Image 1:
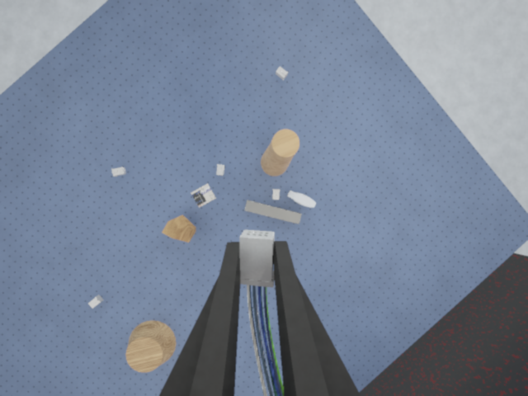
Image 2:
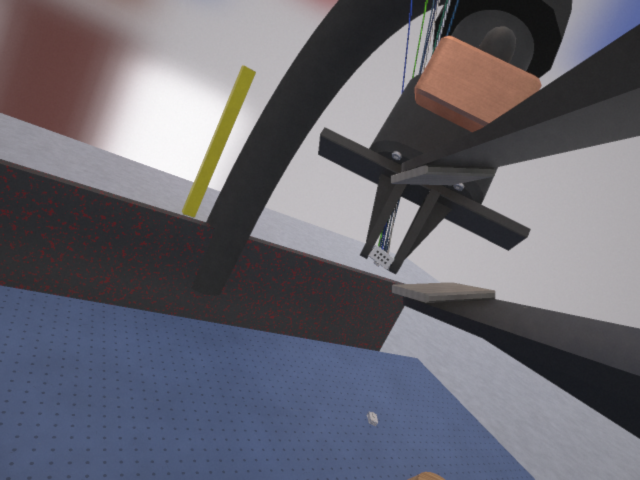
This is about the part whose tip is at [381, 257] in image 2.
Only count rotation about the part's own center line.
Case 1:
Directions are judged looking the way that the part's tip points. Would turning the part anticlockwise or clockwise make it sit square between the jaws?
clockwise
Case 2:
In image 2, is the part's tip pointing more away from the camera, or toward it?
toward
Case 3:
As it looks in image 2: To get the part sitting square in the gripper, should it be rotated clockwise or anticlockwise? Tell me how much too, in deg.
9° anticlockwise
